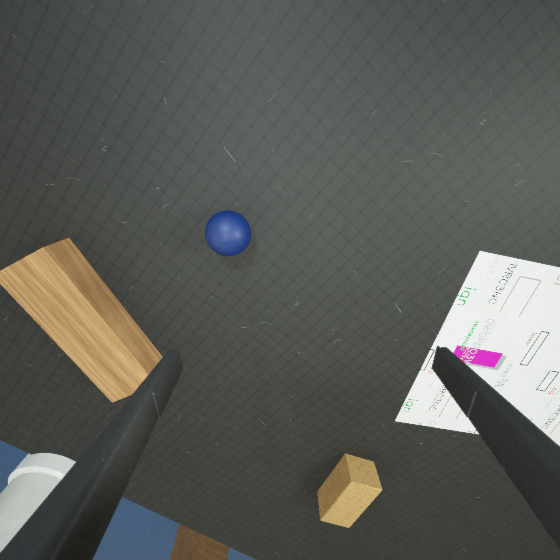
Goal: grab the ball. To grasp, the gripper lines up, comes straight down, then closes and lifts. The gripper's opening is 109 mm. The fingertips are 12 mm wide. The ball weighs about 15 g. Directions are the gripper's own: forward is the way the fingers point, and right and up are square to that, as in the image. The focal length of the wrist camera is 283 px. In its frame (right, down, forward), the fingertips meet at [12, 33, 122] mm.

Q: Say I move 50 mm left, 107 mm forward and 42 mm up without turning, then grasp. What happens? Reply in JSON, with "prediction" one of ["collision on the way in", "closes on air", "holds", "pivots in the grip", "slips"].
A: {"prediction": "closes on air"}

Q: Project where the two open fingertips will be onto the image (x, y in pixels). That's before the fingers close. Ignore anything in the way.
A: [151, 217] and [302, 215]

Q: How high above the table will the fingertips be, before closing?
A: 34 mm

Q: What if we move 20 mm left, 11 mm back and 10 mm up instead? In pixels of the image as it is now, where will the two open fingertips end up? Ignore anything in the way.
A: [115, 356] and [400, 355]

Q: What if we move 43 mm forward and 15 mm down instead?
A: [208, 331] and [392, 330]

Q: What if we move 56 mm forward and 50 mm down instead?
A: [218, 363] and [378, 362]

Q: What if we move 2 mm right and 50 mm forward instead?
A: [211, 303] and [394, 302]

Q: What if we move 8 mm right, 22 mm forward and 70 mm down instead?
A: [223, 427] and [404, 427]

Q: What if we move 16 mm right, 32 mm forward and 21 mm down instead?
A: [233, 351] and [427, 350]
